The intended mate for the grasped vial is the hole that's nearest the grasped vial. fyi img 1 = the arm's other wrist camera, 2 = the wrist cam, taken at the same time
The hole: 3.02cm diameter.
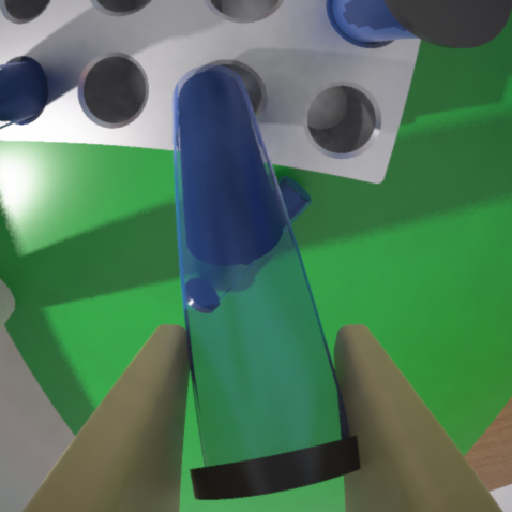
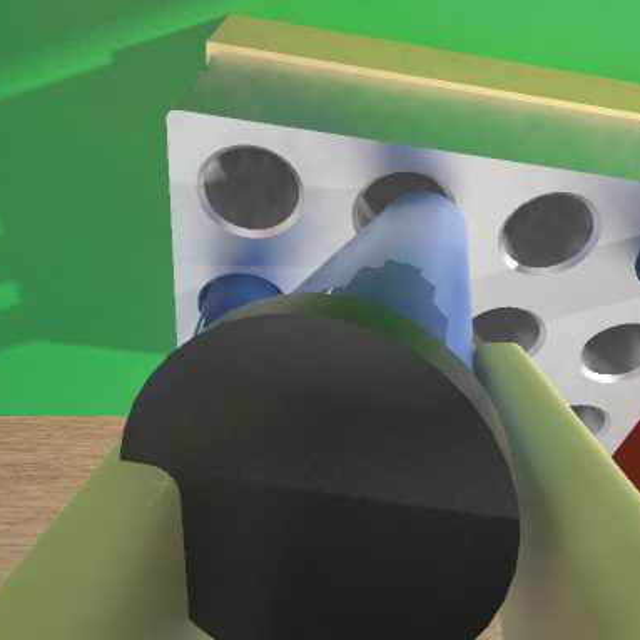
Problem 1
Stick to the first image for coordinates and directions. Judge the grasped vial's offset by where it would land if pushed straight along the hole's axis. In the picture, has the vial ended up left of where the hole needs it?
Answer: Yes

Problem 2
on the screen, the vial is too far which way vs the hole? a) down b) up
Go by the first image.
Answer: b

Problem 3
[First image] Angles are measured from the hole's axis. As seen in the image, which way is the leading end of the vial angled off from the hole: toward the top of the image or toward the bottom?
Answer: top

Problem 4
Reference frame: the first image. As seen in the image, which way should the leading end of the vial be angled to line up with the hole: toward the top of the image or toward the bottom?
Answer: bottom

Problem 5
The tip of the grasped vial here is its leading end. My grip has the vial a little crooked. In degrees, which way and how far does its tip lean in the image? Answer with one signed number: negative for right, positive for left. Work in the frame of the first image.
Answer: 11°
